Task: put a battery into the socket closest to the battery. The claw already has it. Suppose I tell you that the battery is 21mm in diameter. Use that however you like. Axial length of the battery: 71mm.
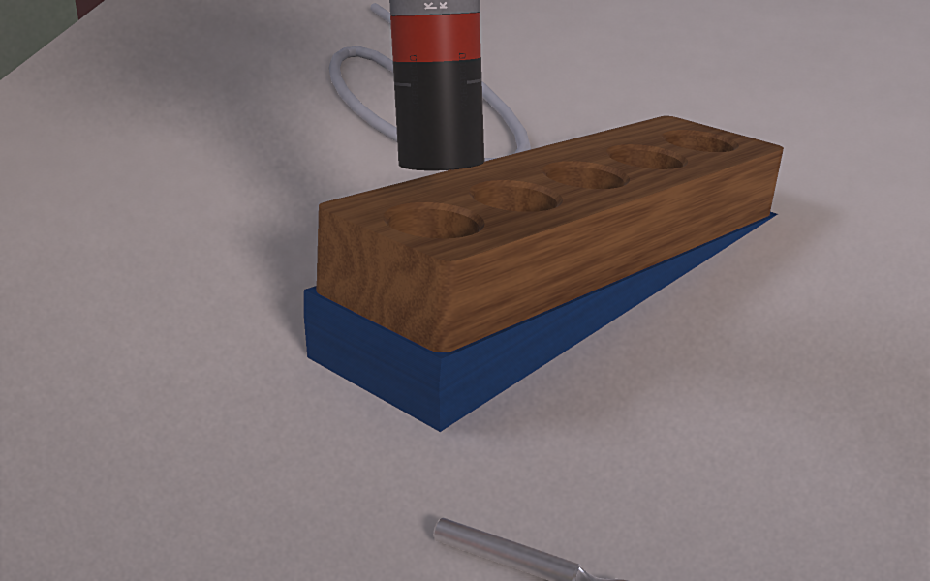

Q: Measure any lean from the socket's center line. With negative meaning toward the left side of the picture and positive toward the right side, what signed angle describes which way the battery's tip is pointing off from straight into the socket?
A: +7°
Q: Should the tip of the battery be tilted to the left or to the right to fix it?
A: The tip should be tilted to the left.
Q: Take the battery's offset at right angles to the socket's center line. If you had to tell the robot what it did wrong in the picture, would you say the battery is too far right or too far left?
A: I'd say it's too far right.
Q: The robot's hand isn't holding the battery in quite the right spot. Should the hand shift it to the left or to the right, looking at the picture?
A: It should shift it to the left.
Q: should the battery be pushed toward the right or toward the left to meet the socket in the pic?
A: toward the left
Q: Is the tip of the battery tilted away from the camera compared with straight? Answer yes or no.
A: no
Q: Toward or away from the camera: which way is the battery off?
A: Toward the camera
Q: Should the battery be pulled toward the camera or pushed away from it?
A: pushed
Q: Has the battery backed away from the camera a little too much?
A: No
